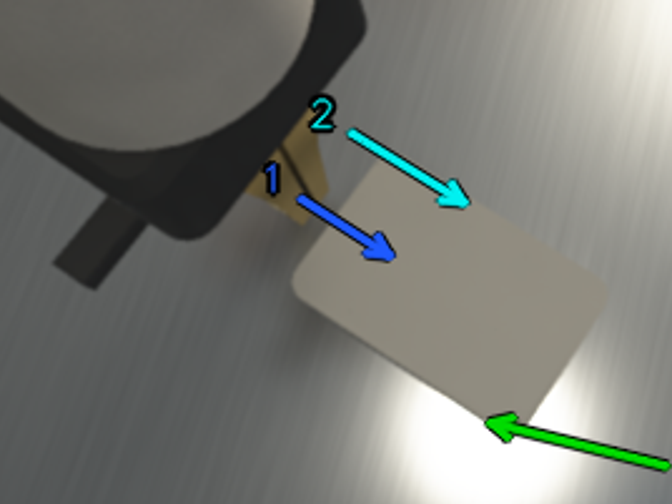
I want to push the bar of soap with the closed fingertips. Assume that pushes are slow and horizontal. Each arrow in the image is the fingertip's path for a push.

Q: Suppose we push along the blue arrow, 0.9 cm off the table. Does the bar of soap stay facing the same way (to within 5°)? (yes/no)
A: yes
